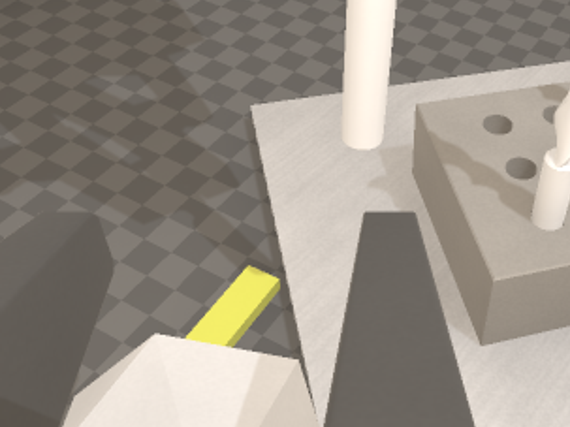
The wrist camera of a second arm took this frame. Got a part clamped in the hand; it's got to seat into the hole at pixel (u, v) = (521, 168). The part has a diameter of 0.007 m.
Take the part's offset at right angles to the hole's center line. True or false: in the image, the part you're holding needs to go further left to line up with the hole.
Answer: False

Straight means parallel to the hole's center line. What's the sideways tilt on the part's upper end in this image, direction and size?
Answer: Right, 4°

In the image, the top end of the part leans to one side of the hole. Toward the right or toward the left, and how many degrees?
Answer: Toward the right, 4°

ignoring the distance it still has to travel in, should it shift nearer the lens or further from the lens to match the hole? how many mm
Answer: further from the lens, 31.5 mm

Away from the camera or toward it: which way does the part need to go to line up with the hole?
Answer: away
